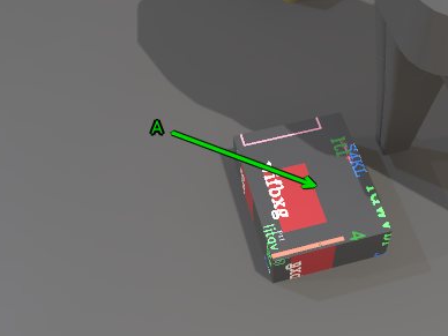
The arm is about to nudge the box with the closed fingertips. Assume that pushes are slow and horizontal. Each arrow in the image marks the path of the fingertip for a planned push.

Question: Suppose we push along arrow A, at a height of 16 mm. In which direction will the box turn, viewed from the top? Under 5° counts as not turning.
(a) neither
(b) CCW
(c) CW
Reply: c
